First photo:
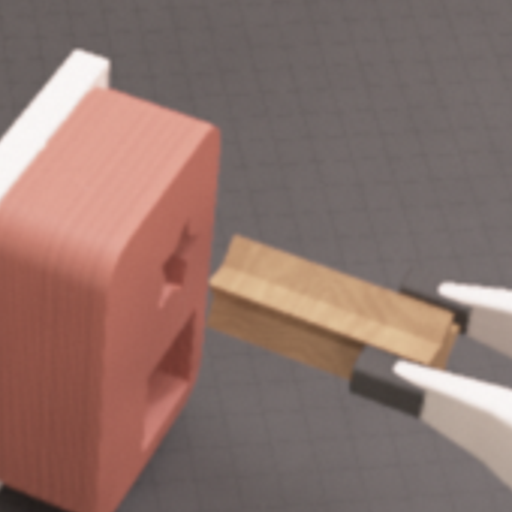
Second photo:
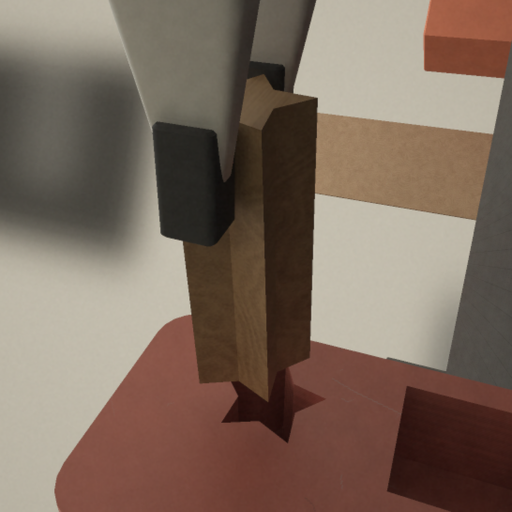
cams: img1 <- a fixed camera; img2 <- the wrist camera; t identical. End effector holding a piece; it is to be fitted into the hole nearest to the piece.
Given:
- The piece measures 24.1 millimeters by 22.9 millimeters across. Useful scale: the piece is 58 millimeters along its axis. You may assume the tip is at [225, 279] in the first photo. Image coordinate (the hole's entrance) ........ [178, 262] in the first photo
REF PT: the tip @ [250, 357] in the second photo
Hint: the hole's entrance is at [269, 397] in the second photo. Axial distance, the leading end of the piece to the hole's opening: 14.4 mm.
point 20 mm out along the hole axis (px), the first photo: [250, 289]
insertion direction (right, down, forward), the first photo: [-0.89, -0.34, 0.32]
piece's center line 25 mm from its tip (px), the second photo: [246, 263]
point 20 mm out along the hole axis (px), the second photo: [270, 332]
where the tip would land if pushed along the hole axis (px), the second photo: [250, 403]
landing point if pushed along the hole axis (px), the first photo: [173, 260]
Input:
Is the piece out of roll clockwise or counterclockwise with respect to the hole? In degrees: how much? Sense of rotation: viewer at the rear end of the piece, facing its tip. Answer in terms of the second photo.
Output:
0 degrees
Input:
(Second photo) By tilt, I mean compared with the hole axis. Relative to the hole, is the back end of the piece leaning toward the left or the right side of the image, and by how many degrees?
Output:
Toward the left side, 2 degrees
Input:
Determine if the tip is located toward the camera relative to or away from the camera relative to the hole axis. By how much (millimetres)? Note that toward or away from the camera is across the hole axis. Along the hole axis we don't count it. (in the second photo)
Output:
1.8 mm toward
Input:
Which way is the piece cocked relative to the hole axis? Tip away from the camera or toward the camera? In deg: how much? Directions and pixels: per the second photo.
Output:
1 degree away
